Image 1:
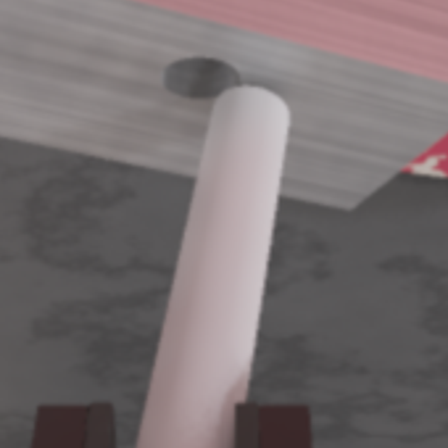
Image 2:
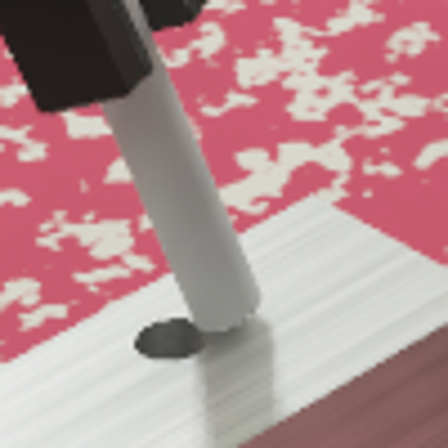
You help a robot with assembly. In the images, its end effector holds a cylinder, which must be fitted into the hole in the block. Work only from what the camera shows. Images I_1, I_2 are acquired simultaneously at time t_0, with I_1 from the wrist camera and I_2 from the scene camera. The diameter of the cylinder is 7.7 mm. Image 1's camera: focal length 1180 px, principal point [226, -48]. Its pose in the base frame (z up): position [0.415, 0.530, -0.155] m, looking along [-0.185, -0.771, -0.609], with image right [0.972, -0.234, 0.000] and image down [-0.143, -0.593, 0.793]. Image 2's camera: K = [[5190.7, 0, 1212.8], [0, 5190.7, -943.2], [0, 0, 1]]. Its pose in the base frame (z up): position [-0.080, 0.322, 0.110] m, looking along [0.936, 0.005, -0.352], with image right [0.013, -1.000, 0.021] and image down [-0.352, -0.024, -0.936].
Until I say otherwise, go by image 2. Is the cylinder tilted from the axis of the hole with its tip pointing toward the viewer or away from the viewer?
Away
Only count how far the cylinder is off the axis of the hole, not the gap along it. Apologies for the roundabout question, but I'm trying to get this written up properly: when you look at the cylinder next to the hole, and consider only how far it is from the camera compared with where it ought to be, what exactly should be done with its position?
Move it closer to the camera
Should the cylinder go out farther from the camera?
No
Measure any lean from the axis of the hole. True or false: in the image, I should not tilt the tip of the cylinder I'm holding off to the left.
False
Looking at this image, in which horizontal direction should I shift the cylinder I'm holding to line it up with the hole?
To the left.
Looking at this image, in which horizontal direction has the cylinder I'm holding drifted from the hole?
To the right.
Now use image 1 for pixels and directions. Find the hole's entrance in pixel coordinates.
[200, 78]
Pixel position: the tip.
[251, 110]
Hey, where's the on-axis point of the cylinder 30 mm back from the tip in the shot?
[201, 374]
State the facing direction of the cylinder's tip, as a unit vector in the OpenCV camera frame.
[0.15, -0.62, 0.77]
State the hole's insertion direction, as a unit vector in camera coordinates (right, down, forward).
[0.00, -0.79, 0.61]
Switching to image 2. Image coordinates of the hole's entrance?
[171, 339]
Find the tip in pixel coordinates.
[228, 310]
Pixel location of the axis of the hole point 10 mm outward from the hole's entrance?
[167, 259]
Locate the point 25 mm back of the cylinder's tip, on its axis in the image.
[151, 128]
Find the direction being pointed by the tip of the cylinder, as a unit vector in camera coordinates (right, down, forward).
[0.25, 0.87, 0.42]
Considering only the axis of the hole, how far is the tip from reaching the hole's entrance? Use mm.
1.1 mm
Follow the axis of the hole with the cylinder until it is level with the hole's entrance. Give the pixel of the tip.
[229, 319]
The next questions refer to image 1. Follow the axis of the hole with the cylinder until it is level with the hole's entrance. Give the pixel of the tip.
[251, 100]
